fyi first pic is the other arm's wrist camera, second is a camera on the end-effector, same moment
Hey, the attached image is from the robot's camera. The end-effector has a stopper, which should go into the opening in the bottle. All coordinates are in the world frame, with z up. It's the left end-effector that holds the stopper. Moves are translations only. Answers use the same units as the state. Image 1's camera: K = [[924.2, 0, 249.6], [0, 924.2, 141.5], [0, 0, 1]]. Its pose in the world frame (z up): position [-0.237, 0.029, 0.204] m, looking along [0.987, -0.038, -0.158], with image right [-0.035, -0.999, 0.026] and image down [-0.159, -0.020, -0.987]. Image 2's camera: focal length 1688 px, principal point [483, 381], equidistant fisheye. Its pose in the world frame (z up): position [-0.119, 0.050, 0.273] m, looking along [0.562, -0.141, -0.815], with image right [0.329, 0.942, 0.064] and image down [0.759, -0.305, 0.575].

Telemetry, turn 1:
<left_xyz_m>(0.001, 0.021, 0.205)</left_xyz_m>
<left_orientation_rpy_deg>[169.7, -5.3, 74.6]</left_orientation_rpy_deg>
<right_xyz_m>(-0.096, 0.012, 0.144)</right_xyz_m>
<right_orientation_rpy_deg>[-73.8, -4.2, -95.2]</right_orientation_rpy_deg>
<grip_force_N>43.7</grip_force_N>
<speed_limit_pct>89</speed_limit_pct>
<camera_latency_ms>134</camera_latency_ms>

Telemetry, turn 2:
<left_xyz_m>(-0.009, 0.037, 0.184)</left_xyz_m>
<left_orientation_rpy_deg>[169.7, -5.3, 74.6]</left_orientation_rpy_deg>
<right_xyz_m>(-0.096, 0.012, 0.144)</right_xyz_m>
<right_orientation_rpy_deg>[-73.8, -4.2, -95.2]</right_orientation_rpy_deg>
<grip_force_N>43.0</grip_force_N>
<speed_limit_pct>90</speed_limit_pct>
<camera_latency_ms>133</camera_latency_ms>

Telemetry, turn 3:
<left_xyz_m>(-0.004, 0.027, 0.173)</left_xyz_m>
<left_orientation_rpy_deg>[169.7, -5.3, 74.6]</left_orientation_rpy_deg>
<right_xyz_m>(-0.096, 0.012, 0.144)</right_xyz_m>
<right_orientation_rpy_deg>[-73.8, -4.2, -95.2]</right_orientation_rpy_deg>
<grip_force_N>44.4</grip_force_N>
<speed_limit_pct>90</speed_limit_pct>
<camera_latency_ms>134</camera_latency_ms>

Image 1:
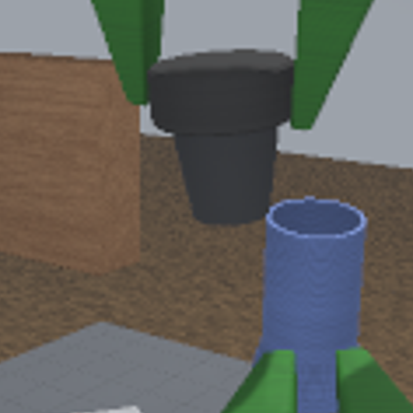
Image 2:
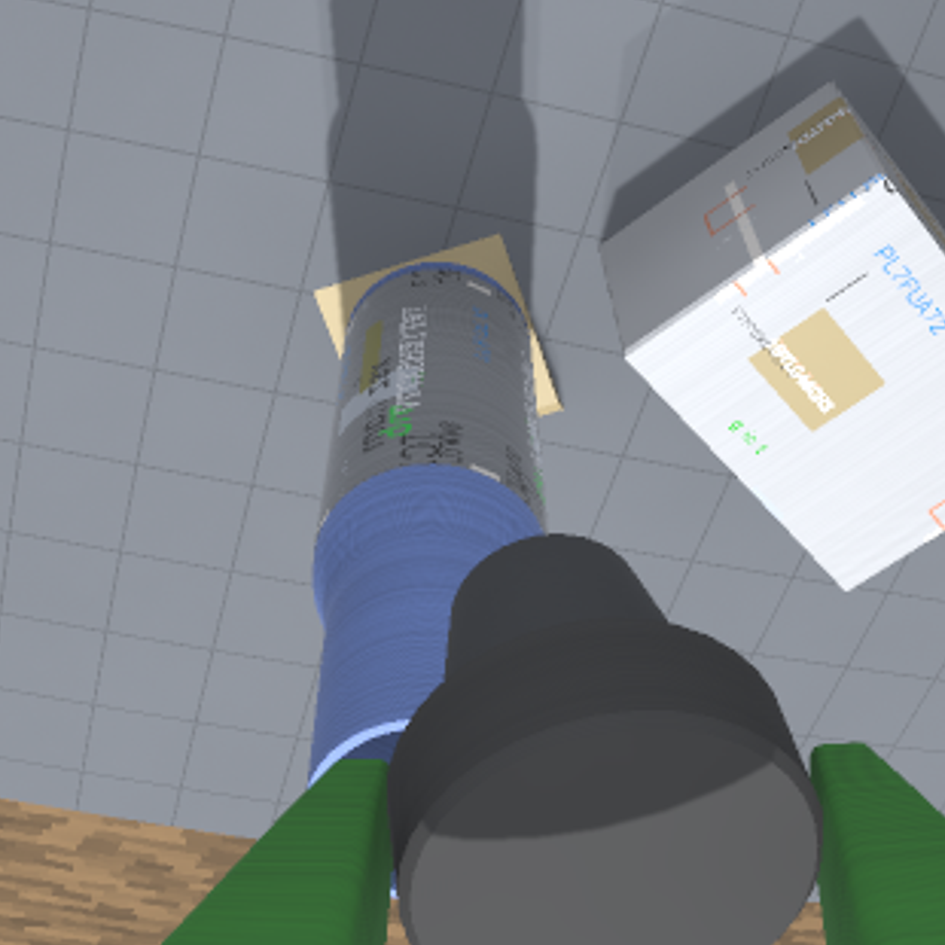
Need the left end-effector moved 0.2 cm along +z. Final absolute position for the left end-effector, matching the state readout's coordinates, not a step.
(-0.004, 0.027, 0.175)

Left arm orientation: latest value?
[169.7, -5.3, 74.6]
